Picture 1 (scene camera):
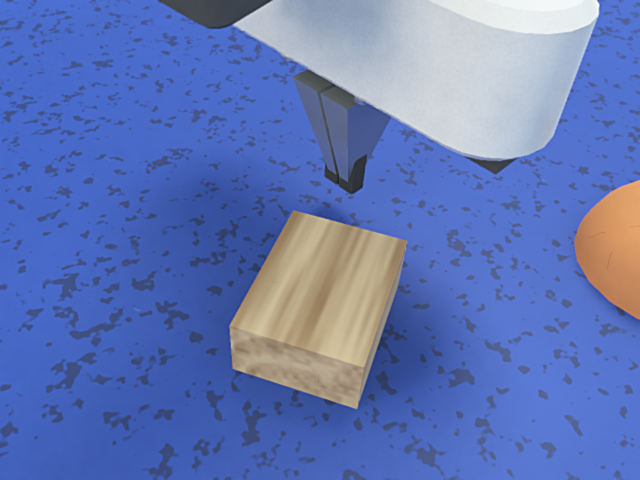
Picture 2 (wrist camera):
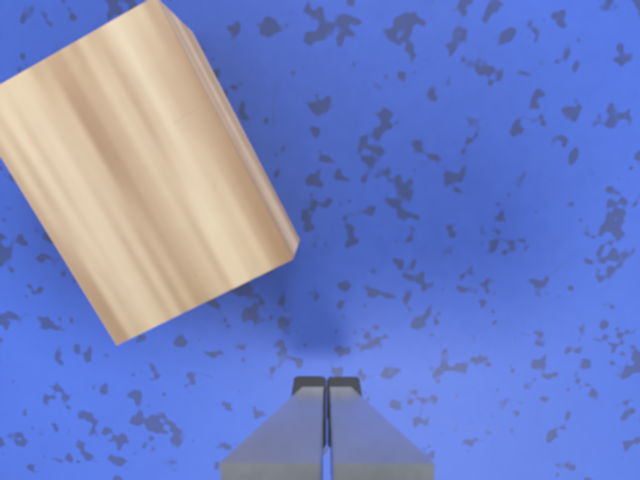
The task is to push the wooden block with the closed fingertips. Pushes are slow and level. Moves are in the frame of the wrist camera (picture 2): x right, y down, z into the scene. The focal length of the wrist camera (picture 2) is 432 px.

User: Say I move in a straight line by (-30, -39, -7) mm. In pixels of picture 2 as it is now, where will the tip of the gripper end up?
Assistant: (193, 224)

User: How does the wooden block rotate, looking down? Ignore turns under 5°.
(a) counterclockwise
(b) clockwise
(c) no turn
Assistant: c

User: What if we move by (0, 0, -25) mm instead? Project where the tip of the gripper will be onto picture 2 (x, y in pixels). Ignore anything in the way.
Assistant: (328, 438)

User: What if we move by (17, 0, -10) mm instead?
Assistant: (407, 405)
